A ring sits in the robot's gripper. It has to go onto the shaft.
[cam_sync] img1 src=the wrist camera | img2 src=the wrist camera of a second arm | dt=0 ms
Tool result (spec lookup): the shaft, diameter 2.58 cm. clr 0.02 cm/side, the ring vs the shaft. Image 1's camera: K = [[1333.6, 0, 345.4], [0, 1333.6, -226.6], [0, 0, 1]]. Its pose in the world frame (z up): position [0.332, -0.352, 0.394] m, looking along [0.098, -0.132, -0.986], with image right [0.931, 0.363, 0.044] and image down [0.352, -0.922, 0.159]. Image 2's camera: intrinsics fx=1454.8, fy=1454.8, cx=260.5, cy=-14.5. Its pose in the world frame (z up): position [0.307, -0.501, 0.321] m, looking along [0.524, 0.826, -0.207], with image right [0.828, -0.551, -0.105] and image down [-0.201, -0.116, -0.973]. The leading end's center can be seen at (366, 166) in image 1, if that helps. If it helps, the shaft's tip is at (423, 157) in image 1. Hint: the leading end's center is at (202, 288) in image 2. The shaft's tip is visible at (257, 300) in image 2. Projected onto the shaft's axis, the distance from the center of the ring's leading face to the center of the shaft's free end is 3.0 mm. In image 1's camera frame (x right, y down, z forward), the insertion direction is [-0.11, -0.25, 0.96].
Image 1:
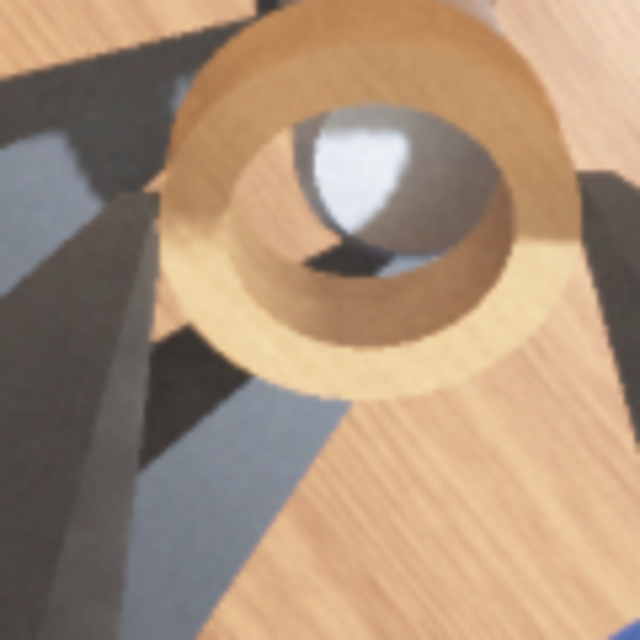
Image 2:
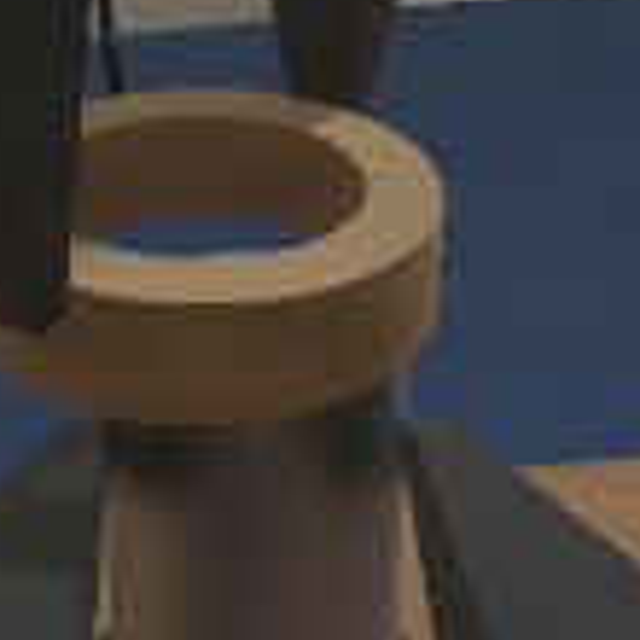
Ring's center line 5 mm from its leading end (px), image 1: (368, 198)
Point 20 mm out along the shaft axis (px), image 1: (462, 281)

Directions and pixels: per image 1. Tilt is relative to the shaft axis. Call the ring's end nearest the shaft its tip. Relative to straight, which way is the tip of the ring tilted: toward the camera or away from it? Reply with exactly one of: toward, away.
toward

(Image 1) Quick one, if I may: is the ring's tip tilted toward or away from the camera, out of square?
Toward
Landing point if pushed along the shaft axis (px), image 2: (202, 322)
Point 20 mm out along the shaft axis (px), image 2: (259, 73)

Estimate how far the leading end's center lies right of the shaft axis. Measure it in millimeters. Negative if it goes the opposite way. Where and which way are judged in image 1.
-6
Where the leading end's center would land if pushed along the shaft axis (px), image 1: (362, 150)
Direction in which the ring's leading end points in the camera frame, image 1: [-0.03, -0.32, 0.95]

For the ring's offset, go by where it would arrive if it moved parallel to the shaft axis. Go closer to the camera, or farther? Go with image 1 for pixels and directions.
Farther.

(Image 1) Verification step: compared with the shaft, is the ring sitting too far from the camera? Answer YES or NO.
NO

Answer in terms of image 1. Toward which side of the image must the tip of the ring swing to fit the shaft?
Left

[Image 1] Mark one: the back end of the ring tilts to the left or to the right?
left
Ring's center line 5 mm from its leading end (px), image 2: (202, 233)

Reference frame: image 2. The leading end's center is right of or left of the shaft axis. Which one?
Left

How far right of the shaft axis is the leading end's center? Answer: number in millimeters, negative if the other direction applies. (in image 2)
-5
